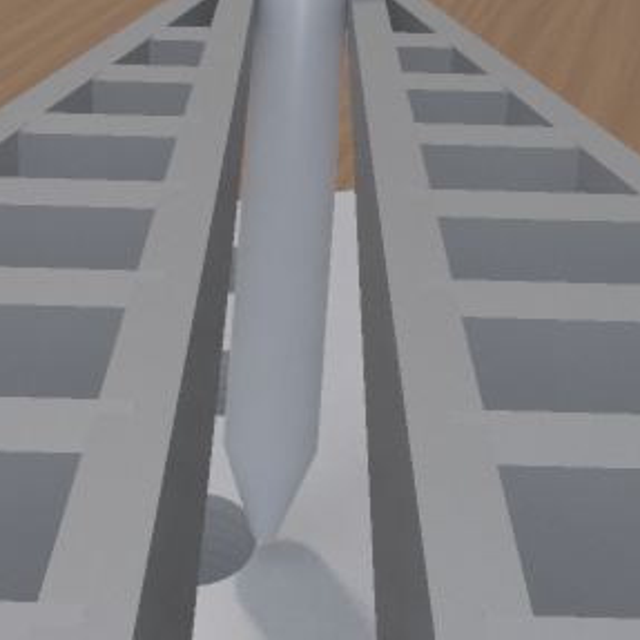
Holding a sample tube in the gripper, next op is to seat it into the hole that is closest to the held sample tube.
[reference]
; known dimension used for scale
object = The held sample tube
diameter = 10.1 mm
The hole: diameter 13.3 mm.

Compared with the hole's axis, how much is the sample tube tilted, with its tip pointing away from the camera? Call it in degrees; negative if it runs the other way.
-19

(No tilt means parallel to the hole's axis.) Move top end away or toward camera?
toward

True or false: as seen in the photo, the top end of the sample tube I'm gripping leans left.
False

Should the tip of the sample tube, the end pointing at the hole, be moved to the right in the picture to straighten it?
Yes

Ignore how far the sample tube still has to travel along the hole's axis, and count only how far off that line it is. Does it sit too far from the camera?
No.

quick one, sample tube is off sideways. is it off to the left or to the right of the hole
to the right
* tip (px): [263, 535]
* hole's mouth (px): [194, 537]
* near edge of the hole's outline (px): [192, 586]
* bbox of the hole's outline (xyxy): [132, 493, 256, 586]
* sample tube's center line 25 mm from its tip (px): [281, 291]
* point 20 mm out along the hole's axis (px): [196, 372]
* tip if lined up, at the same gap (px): [194, 523]
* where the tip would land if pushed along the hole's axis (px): [263, 550]
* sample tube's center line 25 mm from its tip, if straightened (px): [268, 323]
